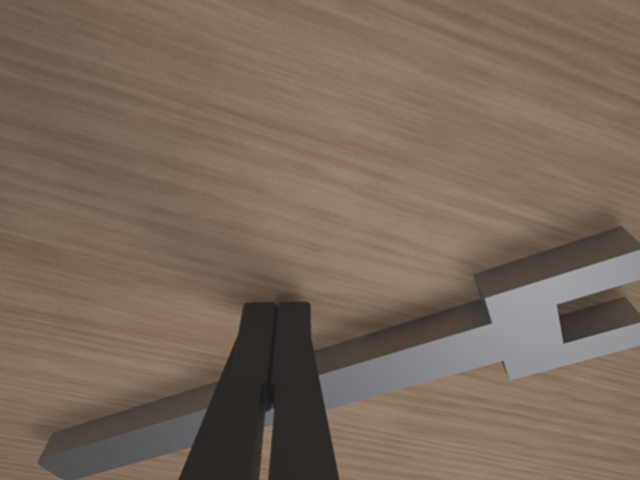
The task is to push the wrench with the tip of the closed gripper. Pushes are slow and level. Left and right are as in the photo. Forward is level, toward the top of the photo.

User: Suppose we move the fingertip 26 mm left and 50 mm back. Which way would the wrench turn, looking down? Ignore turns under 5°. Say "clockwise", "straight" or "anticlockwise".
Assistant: anticlockwise

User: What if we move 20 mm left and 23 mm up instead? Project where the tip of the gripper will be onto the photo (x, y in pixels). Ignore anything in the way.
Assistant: [179, 390]

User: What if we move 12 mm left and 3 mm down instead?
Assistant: [236, 307]

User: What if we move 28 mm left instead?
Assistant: [171, 317]

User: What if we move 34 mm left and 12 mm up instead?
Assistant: [135, 352]

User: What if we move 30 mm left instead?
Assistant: [165, 317]
